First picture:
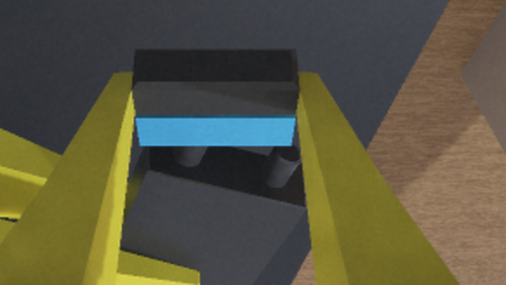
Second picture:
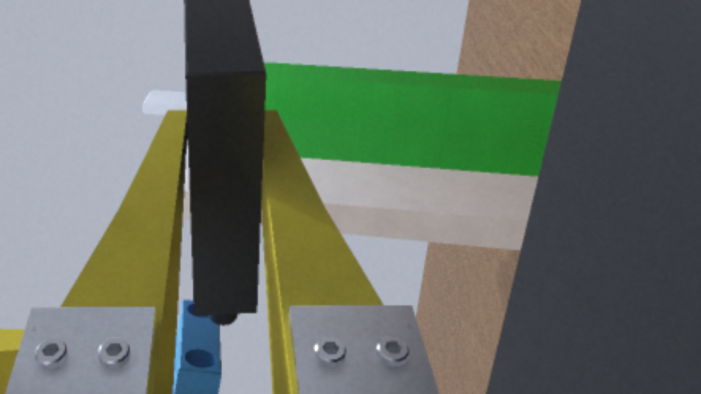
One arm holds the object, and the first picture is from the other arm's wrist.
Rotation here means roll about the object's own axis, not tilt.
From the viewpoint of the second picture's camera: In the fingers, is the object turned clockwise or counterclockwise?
counterclockwise
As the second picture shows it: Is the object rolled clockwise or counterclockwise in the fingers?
counterclockwise
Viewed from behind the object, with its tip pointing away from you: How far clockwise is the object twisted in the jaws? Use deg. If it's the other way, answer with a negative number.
-3
